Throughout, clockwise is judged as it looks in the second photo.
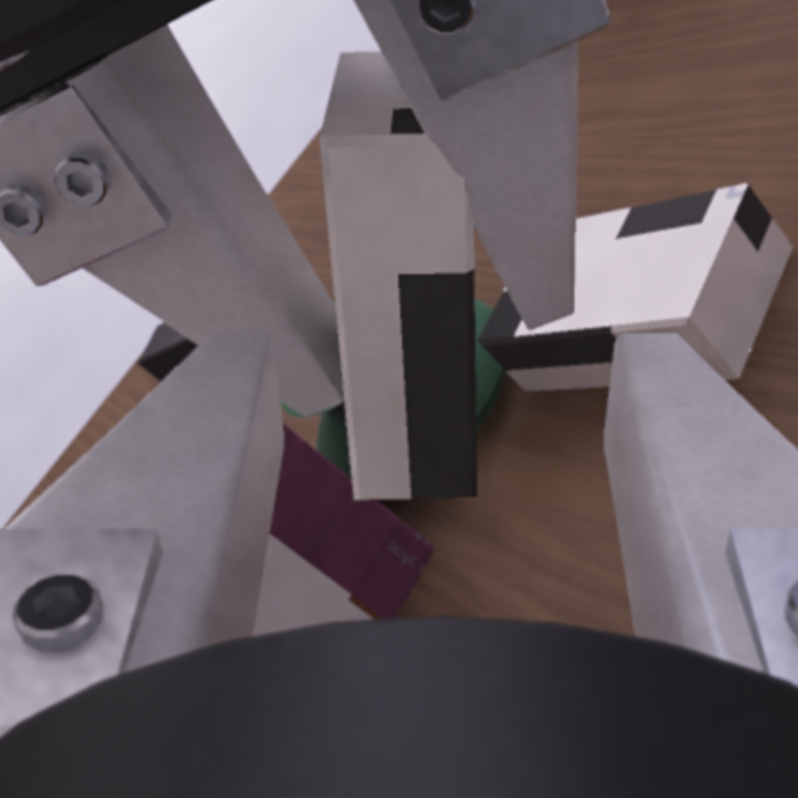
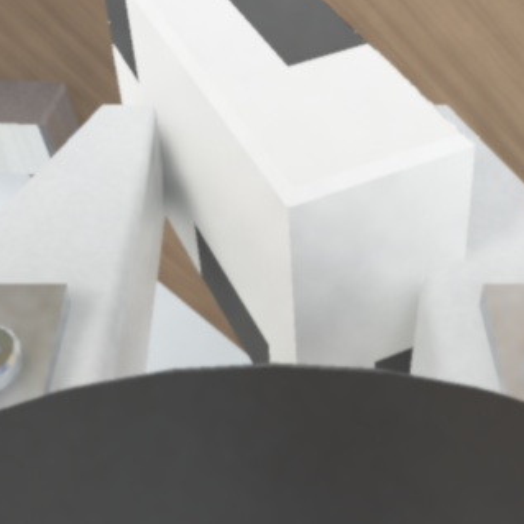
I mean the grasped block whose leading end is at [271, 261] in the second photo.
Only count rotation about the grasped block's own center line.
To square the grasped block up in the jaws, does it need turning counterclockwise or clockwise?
clockwise

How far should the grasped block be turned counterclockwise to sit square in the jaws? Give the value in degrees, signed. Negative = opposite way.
-24

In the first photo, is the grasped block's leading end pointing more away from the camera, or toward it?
toward
